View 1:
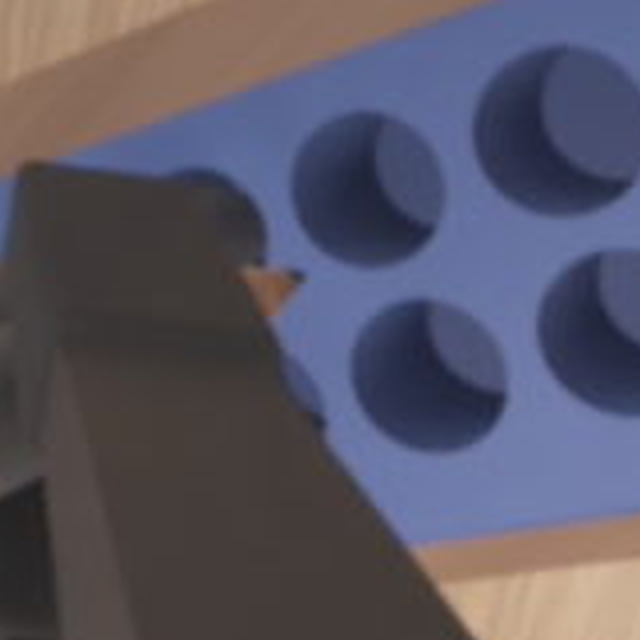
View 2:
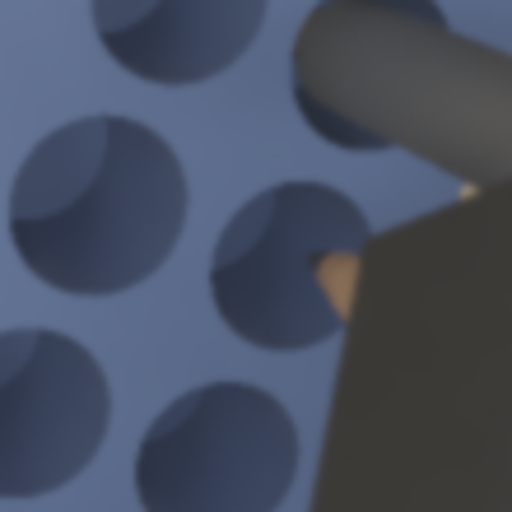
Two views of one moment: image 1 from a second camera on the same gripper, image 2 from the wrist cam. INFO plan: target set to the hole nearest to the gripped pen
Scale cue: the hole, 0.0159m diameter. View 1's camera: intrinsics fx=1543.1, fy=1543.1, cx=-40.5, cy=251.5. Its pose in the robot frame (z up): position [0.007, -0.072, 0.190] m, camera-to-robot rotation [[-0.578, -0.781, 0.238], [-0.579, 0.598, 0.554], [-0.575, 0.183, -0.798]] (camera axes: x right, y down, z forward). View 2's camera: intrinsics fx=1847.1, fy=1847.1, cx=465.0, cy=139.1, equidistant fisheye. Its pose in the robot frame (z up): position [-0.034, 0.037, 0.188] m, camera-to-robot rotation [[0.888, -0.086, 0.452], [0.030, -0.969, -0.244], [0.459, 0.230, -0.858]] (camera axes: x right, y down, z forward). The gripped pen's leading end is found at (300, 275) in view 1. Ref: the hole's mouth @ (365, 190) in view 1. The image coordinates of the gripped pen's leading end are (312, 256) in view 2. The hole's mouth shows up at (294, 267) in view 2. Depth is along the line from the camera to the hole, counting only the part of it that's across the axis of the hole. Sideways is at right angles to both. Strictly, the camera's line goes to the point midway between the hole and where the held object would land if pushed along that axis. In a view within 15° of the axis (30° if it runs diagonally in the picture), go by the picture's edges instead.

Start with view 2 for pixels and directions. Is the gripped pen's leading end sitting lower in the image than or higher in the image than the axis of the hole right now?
higher
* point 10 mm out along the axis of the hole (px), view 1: (326, 206)
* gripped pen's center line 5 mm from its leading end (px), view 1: (277, 285)
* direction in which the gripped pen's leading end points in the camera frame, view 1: [0.60, -0.18, 0.78]
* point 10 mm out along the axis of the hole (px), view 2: (339, 301)
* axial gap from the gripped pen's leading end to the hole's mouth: 12.6 mm
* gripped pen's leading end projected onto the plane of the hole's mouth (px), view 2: (256, 215)
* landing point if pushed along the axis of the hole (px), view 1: (351, 250)

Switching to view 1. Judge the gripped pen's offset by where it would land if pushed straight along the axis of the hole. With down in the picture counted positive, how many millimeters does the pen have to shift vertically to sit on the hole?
-4.8 mm

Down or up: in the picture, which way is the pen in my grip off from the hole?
down
